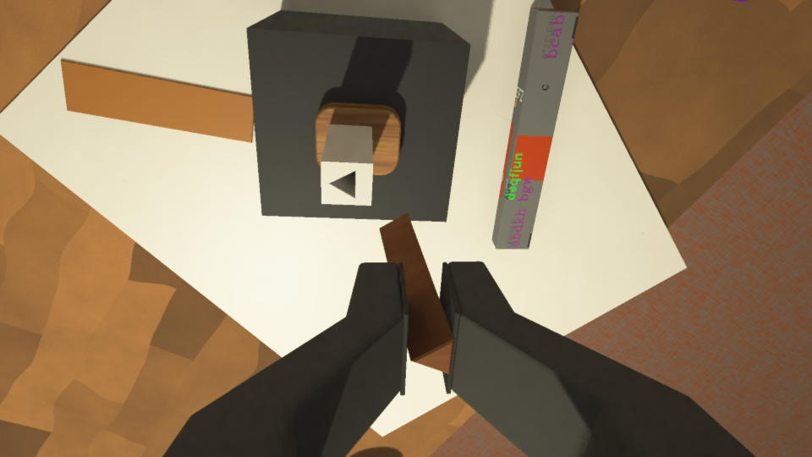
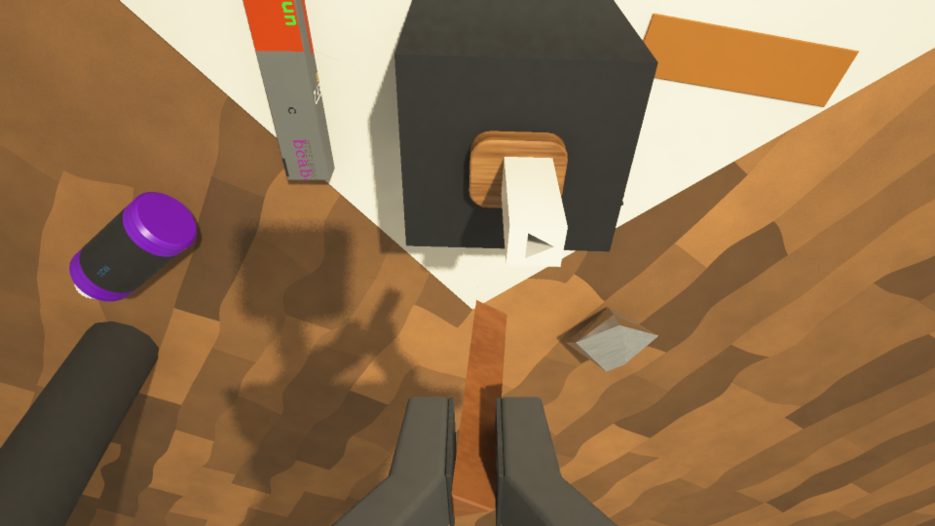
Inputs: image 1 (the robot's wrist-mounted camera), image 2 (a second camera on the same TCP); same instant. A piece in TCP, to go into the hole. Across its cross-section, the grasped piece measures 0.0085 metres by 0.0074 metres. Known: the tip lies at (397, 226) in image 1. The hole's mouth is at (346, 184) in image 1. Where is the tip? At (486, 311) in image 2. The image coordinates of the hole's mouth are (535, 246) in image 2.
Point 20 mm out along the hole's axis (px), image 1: (344, 214)
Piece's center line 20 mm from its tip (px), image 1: (410, 269)
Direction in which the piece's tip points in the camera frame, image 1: [-0.16, -0.49, 0.86]
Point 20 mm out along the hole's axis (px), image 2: (542, 296)
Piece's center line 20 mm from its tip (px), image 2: (479, 378)
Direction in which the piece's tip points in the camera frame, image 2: [0.10, -0.65, 0.76]
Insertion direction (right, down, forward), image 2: [0.01, -0.65, 0.76]
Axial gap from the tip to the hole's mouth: 25.8 mm
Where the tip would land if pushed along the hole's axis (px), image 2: (485, 245)
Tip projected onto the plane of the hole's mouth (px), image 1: (392, 186)
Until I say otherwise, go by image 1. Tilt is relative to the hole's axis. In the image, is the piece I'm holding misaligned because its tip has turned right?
No
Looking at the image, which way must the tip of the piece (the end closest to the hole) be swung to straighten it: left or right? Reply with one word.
right
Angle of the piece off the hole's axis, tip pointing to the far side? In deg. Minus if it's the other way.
0
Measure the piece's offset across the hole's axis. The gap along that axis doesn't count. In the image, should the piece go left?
Yes
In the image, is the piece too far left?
No
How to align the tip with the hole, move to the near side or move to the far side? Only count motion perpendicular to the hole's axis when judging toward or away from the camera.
Near side
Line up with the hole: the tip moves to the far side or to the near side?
Near side
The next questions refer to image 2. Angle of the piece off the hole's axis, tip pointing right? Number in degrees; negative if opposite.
5
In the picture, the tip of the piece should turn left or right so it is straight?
left
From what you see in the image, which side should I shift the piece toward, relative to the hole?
The right
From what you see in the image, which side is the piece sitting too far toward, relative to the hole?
The left
